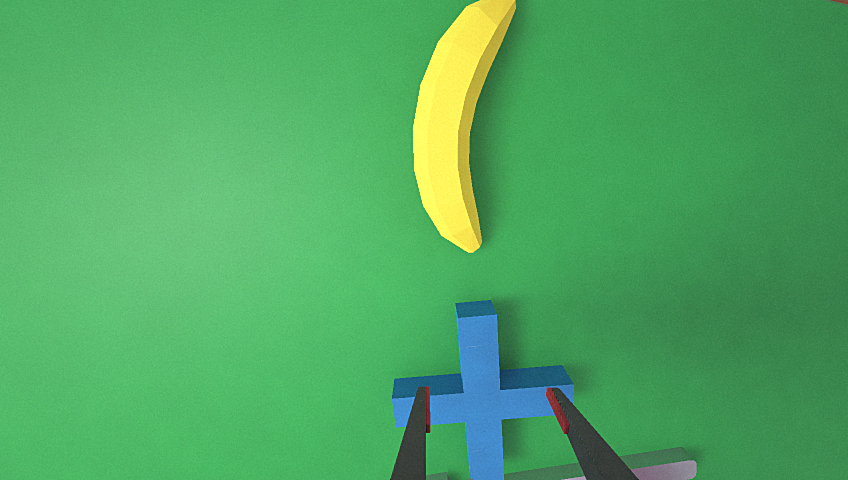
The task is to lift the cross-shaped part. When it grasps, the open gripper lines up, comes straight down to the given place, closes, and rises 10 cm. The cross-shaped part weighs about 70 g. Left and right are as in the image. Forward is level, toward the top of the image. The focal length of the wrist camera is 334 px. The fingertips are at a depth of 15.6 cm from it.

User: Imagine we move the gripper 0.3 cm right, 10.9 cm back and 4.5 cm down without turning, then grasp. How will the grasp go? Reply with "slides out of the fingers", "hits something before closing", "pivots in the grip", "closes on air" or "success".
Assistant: closes on air

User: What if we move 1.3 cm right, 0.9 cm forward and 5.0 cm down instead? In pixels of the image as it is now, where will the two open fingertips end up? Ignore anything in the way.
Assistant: [449, 317] and [539, 318]

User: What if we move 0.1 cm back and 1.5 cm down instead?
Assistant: [429, 371] and [535, 372]

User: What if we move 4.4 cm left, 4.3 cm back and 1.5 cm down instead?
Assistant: [347, 436] and [447, 437]
